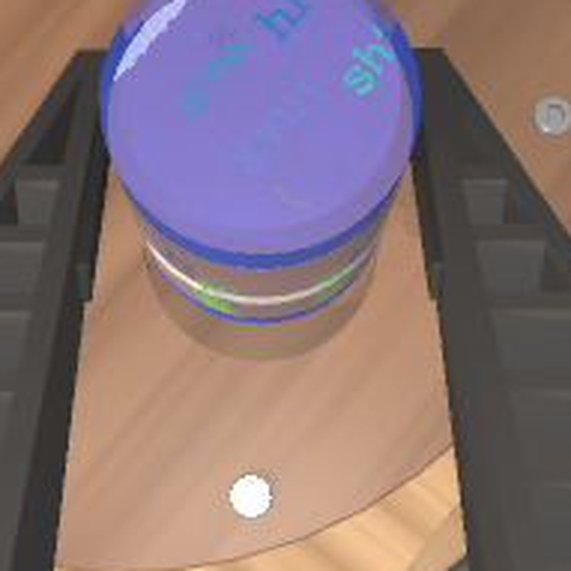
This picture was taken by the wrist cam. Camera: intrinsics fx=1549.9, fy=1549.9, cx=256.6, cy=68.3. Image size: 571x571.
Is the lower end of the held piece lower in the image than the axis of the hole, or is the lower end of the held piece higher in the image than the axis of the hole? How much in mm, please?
0 mm
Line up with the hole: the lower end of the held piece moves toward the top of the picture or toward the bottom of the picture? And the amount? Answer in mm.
0 mm
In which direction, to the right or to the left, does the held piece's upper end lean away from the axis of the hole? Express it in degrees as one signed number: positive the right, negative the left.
-0.1
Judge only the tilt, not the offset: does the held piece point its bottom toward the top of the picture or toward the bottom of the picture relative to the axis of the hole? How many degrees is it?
0.0 degrees
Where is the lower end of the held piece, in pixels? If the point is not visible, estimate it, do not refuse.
(260, 202)
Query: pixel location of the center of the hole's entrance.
(261, 243)
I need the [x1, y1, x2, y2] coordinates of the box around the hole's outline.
[144, 131, 377, 361]
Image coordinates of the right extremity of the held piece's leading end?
(367, 202)
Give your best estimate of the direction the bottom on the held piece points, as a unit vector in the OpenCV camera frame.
[0.00, 0.30, 0.95]
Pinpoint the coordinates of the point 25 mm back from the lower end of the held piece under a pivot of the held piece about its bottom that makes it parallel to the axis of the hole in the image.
(260, 154)
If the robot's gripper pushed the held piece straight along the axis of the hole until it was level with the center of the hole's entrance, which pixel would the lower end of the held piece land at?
(260, 245)
